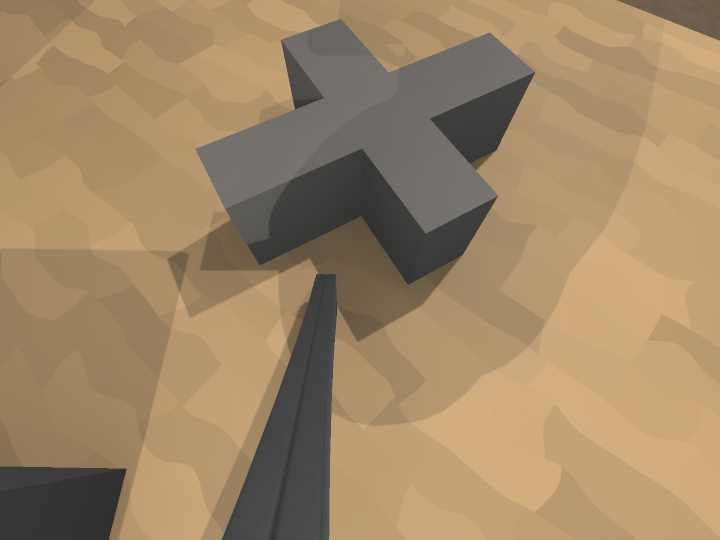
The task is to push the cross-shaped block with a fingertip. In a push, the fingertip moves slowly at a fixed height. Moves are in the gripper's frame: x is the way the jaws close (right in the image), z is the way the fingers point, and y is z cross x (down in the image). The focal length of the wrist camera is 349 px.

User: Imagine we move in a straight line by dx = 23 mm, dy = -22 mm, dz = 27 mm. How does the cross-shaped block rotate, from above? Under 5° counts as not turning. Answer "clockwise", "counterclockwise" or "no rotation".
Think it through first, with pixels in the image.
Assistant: The push goes from (327, 291) to (396, 200).
In the image, it goes mostly up.
The center of mass is at (373, 149). Projected to the push's height, it's at (372, 172).
The push's line passes right of the center of mass.
Pushing up, right of the center of mass, turns it counterclockwise.
Answer: counterclockwise

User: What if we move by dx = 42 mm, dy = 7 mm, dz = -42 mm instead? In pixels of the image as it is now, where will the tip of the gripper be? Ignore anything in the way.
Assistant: (505, 415)
